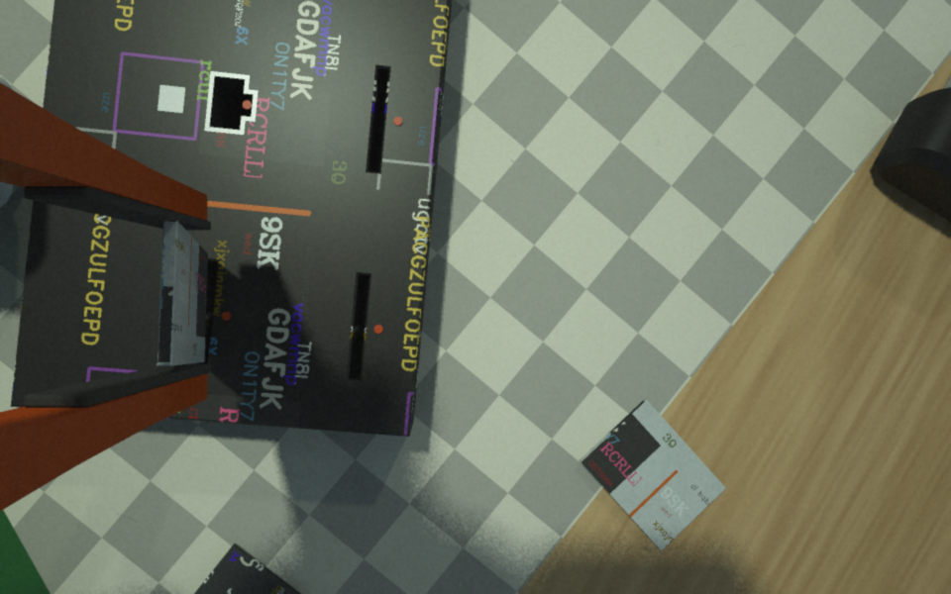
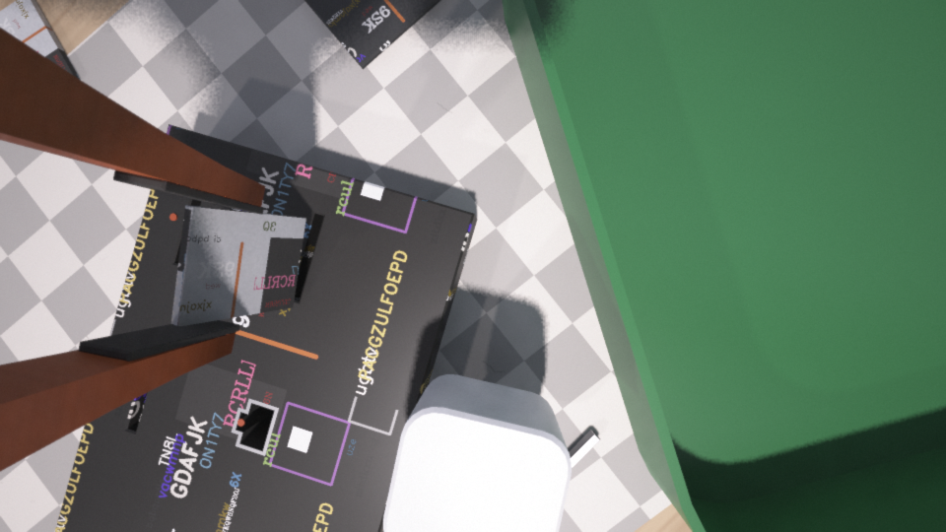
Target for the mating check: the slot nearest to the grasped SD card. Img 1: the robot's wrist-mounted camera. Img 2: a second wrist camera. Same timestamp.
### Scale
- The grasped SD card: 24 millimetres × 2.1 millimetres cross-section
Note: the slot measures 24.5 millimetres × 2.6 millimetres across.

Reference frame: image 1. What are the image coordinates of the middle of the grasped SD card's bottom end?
[201, 307]

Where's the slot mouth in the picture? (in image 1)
[206, 314]

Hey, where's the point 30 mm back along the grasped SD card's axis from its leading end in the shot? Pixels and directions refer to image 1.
[170, 293]

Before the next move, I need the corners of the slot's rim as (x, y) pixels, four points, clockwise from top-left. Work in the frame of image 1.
[205, 260], [217, 261], [206, 368], [194, 367]

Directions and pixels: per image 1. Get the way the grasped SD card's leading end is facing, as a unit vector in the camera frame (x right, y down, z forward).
[-0.32, 0.10, 0.94]

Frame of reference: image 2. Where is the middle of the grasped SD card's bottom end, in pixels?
[296, 262]

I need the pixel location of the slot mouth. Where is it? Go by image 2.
[306, 257]

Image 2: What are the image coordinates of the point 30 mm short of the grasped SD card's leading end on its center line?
[190, 266]

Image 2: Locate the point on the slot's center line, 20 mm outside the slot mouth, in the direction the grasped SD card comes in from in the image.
[267, 256]

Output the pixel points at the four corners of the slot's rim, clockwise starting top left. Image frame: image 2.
[314, 212], [323, 215], [298, 301], [289, 298]

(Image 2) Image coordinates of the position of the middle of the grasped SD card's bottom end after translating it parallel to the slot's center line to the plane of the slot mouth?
[303, 262]

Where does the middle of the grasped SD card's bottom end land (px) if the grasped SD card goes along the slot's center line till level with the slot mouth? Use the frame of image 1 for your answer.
[208, 307]

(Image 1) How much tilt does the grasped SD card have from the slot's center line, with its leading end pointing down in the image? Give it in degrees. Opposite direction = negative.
+4

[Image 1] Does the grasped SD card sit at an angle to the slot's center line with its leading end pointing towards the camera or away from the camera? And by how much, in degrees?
away, 16°

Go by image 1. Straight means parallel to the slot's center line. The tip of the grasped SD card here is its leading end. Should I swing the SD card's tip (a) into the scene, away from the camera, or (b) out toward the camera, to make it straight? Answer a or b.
b

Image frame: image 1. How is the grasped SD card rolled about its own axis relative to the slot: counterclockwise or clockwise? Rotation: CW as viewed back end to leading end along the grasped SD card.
counterclockwise

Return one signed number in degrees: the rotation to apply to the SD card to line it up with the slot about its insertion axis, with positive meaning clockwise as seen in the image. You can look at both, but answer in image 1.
5

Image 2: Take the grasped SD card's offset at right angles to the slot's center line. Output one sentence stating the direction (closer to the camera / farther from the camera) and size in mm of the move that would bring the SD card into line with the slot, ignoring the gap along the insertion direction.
Move it 0.8 mm closer to the camera.
